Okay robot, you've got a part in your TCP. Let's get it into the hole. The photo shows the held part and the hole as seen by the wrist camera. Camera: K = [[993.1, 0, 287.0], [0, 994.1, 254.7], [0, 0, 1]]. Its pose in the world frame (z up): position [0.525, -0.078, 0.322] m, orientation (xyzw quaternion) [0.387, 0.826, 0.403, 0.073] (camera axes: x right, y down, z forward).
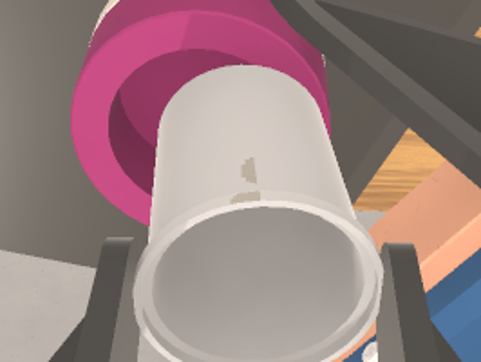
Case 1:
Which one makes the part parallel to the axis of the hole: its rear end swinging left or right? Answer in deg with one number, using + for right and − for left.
-6
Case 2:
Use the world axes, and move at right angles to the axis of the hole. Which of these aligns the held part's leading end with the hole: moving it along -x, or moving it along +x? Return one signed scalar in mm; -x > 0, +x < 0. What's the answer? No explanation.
-5.0
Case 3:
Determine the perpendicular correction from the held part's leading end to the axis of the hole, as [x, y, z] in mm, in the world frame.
[5.0, -4.3, -1.1]
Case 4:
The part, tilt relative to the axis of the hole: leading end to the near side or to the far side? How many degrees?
Near side, 4°
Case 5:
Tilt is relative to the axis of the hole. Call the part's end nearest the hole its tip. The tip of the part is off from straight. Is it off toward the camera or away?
toward
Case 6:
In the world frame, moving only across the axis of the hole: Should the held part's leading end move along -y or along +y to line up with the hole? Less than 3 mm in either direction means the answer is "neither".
-y
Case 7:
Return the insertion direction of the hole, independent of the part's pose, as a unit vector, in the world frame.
[0.00, 0.25, -0.97]
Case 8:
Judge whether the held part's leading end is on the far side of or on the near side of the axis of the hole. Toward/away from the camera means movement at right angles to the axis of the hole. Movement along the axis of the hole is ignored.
Near side
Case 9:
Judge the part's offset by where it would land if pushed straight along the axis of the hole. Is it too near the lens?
Yes
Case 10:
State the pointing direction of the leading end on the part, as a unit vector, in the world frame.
[0.00, 0.13, -0.99]
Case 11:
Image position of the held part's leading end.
(241, 136)
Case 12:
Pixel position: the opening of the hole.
(201, 134)
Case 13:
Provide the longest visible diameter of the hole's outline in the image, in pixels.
186 px
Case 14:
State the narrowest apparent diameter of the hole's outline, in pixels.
159 px
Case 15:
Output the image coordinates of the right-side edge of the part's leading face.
(322, 138)
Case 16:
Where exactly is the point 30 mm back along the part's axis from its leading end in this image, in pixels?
(256, 261)
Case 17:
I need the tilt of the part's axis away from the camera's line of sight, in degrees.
36°
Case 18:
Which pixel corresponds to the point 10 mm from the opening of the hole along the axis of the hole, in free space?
(197, 166)
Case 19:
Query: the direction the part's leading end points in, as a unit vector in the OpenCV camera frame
[-0.10, -0.67, 0.74]
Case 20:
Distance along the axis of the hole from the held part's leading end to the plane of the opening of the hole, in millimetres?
1.8 mm
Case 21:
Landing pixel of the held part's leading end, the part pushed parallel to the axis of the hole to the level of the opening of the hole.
(241, 130)
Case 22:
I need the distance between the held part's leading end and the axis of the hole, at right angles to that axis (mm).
6.7 mm
